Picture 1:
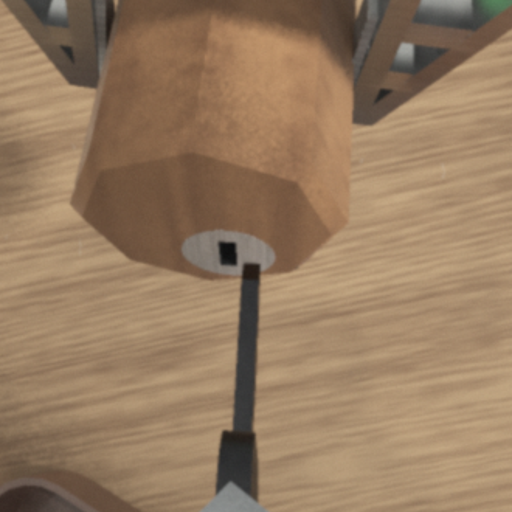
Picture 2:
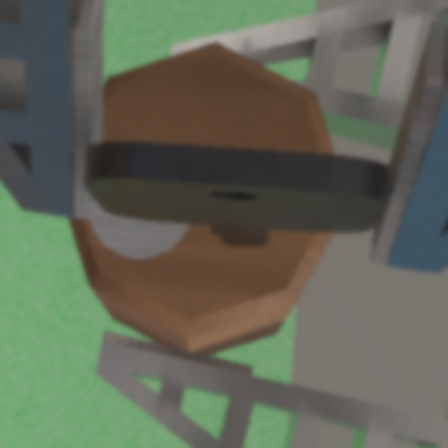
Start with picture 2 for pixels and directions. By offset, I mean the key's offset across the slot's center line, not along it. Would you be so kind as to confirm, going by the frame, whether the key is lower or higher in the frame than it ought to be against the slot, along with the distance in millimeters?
Lower, 5.1 mm
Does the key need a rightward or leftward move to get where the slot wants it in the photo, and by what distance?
Leftward, 11.5 mm
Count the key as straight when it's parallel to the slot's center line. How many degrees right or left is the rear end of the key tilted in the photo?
2.0° left.
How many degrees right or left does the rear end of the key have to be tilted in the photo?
2.0° right.
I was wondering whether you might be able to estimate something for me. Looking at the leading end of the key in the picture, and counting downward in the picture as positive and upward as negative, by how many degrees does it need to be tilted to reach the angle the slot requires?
+2.2°
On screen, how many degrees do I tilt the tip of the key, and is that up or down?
2.2°, down
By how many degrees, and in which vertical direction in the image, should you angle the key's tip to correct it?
2.2° down
